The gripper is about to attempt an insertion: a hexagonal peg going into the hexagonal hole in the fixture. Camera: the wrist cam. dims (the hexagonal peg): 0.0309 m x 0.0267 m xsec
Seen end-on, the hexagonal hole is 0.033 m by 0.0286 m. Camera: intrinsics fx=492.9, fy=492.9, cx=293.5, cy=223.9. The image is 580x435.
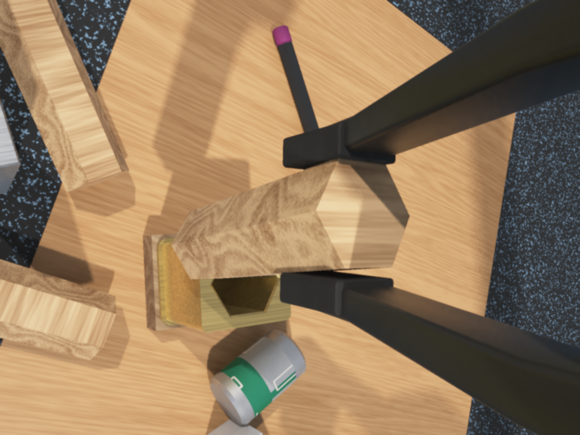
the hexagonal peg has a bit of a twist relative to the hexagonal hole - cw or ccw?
cw

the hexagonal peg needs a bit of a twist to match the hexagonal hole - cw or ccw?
ccw

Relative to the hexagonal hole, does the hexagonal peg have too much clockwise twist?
Yes.

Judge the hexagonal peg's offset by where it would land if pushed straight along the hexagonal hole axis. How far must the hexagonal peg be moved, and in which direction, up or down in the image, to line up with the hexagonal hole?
15.0 mm down

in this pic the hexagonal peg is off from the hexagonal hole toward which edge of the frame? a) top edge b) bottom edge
a

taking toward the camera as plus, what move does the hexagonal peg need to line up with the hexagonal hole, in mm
-22.7 mm

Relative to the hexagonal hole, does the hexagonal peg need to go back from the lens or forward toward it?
Back from the lens, 22.7 mm.

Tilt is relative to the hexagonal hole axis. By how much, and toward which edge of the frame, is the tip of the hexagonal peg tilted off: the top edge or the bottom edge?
3° toward the bottom edge

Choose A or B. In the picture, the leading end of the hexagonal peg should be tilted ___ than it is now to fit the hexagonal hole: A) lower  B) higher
B
